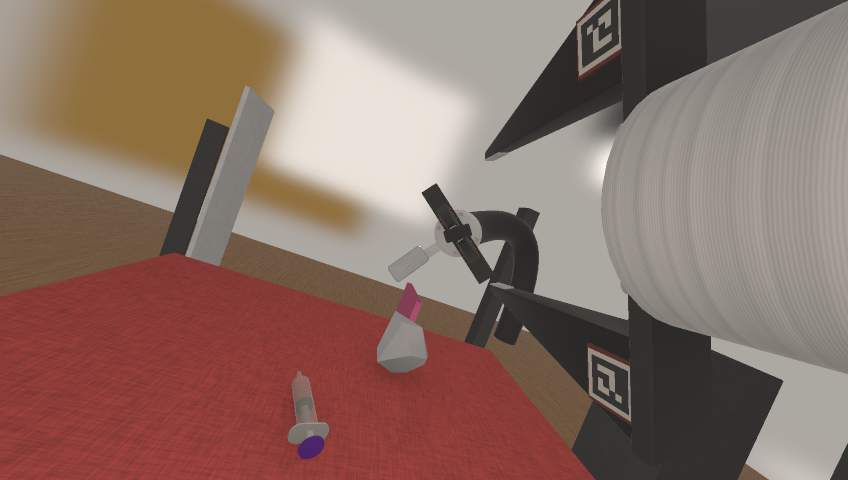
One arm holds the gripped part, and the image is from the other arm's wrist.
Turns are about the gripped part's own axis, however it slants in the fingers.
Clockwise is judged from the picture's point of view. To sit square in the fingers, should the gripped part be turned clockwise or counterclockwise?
Counterclockwise

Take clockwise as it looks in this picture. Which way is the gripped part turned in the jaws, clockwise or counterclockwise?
Clockwise

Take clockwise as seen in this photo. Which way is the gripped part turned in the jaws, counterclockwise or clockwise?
Clockwise
